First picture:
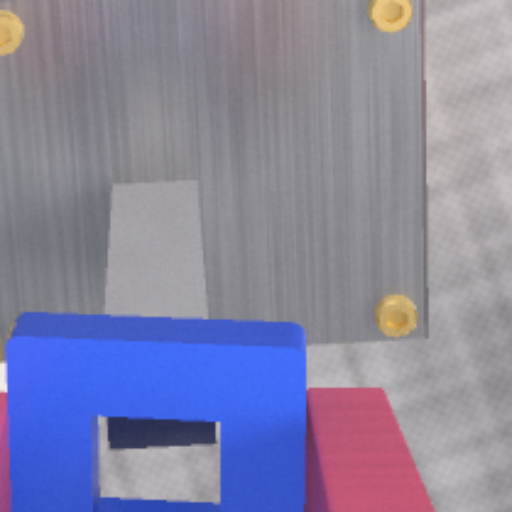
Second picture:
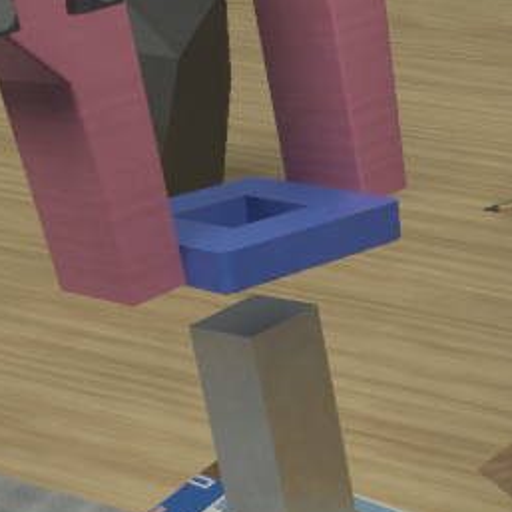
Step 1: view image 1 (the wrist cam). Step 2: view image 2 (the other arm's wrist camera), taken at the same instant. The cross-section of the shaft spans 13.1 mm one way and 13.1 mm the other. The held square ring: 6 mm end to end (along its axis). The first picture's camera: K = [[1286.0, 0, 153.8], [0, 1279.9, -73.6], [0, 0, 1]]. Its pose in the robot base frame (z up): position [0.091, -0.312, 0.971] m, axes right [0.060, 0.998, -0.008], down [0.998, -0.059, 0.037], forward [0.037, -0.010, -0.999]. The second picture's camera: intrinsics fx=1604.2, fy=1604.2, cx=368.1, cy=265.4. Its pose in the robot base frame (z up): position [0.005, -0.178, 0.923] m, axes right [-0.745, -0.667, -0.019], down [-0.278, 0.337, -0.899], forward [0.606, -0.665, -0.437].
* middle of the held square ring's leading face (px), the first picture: (160, 445)
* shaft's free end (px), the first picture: (159, 399)
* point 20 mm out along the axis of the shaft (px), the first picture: (161, 510)
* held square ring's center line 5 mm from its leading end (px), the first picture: (156, 472)
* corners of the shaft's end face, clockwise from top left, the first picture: (101, 354), (211, 348), (216, 444), (109, 450)
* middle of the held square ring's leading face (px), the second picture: (243, 250)
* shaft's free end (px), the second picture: (253, 315)
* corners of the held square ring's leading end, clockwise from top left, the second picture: (80, 261), (256, 211), (406, 238), (227, 296)
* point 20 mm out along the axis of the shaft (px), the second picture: (225, 180)
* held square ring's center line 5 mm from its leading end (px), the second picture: (239, 215)
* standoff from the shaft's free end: 9.9 mm
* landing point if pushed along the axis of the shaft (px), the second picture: (256, 315)
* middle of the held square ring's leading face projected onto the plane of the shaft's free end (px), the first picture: (159, 394)

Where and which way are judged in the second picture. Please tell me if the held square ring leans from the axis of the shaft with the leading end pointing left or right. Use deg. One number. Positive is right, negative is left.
-5

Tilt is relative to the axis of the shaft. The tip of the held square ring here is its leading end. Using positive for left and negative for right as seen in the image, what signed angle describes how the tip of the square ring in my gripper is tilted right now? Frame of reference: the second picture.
5°

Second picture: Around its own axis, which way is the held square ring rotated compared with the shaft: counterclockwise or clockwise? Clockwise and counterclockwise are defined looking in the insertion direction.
clockwise

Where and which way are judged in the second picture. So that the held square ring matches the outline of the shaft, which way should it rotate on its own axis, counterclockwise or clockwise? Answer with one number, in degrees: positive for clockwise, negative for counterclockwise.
-3

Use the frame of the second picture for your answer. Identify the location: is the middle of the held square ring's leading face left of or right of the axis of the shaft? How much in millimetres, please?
right, 0.4 mm

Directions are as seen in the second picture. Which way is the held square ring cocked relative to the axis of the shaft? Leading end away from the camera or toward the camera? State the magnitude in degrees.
toward, 2°

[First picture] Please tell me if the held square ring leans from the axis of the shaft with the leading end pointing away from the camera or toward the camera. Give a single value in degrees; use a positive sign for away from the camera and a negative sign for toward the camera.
1
